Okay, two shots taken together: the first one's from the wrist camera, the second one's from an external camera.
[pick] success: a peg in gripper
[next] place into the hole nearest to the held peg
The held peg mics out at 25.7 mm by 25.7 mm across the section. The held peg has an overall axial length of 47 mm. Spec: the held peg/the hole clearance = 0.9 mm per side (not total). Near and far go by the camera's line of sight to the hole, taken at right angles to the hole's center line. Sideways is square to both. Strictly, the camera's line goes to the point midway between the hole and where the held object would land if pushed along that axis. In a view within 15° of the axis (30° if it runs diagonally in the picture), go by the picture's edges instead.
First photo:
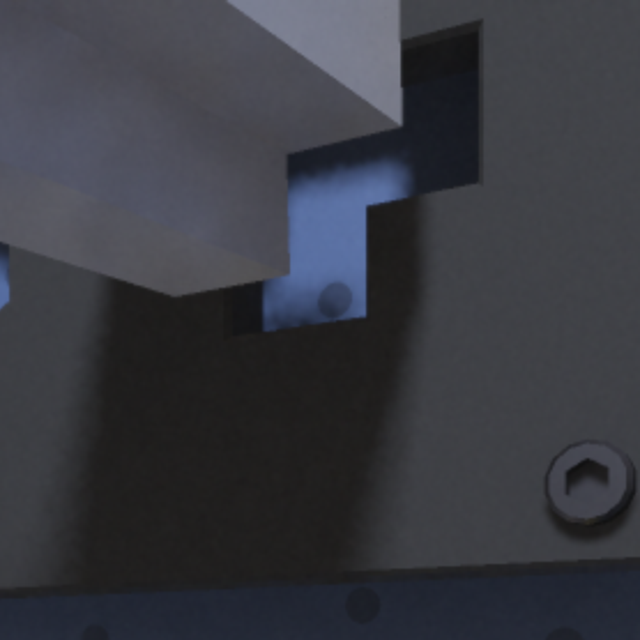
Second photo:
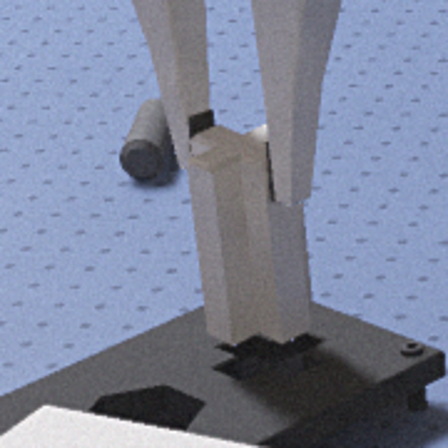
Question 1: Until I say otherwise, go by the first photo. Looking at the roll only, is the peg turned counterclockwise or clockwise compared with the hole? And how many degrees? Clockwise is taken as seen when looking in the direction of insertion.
0°

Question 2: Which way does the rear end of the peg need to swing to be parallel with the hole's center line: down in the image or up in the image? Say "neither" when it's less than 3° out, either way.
up

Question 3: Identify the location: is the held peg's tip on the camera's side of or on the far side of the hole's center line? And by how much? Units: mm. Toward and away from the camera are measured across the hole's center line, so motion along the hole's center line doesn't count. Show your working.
The first photo: tip at (232,107), hole at (294,146)
The second photo: tip at (261,323), hole at (270,353)
Let g be the gap along the axis, d the offset away from the first photo's camera, and s the offset downward in the first photo
s ≈ 0.7 mm
In the first photo it looks 5.2 mm out along the axis: 0.5 g + 0.86 d - 0.01 s = 5.2
In the second photo it looks 7.5 mm out along the axis: 0.9 g + 0.06 d - 0.42 s = 7.5
Solving: g = 8.6 mm, d = 1.1 mm
Answer: far side, 1.1 mm
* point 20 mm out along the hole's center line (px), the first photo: (175,44)
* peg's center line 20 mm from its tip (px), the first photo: (81,19)
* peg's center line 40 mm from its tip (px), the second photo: (244,172)
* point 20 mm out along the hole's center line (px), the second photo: (260,277)
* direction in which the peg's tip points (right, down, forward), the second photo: [0.03, 0.80, 0.60]
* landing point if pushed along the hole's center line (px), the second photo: (265,355)
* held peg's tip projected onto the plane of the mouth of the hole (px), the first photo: (278,146)

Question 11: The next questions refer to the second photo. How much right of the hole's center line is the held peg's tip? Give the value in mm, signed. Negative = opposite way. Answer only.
-1.2
